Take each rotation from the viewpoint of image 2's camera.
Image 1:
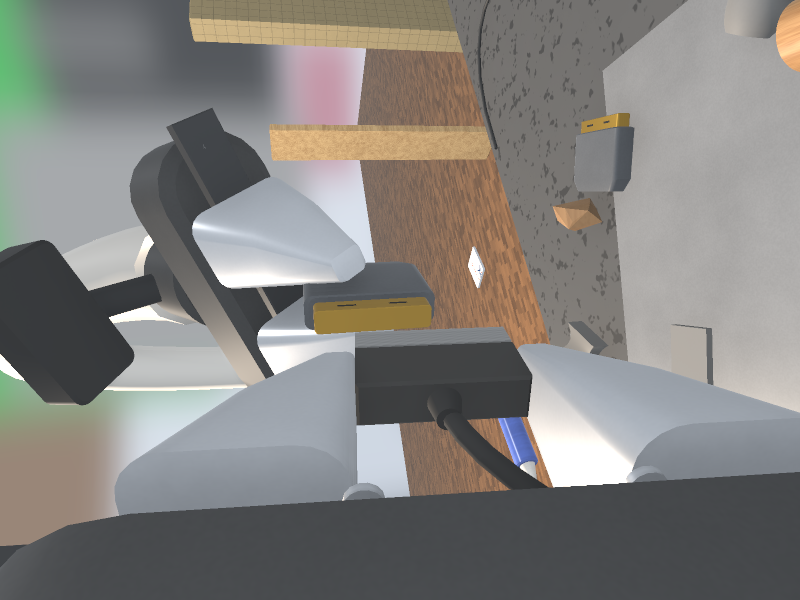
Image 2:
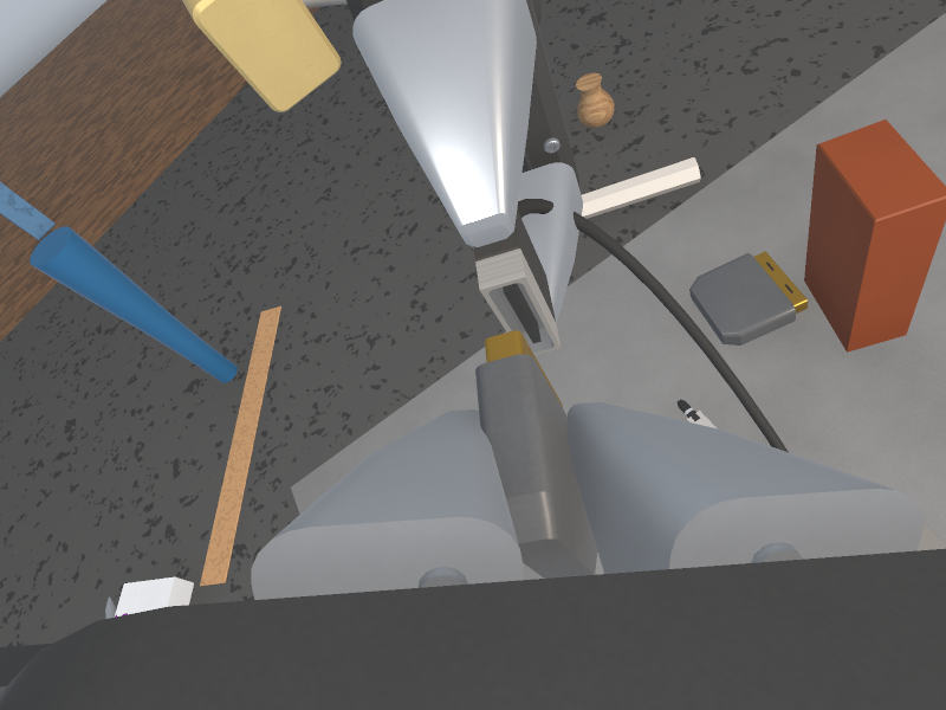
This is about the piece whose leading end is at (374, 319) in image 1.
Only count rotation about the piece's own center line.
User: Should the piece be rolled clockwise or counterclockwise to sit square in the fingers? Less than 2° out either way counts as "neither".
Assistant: clockwise

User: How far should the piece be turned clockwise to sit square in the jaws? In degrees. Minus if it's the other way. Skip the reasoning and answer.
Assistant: +22

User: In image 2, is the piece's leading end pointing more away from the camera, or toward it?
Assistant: away
